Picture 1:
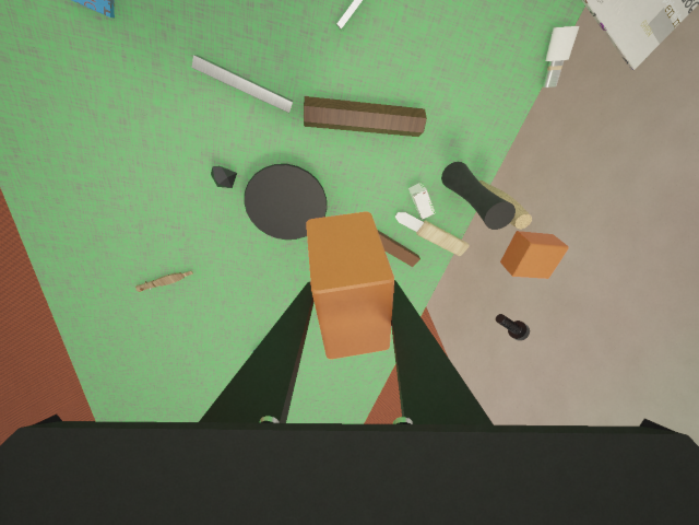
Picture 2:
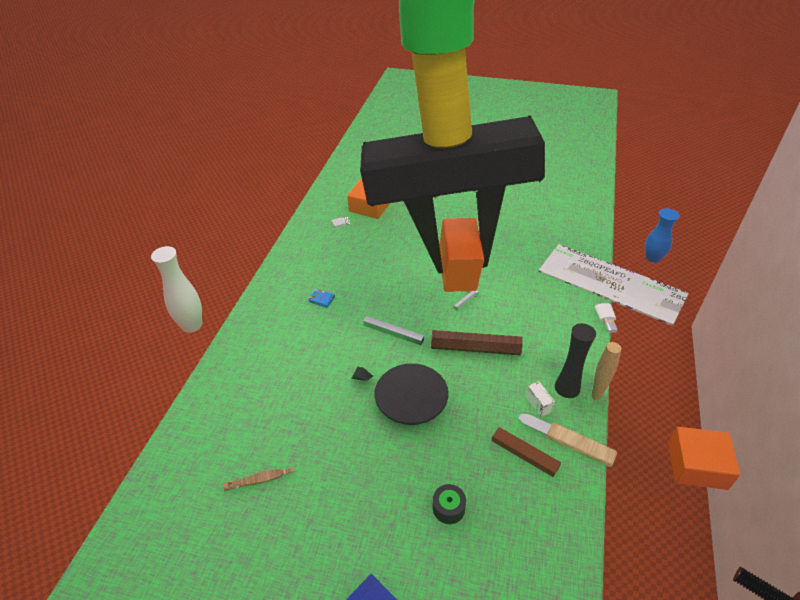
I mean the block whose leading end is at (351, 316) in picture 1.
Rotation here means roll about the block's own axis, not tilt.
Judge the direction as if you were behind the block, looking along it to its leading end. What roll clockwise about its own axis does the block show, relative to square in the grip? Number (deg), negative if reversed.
-10

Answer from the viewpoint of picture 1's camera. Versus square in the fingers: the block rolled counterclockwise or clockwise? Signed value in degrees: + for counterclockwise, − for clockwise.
+10

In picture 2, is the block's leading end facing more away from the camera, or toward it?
Toward

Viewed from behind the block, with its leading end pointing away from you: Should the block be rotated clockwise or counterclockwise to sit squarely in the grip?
Clockwise

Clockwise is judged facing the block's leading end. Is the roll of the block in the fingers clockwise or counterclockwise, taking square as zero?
Clockwise
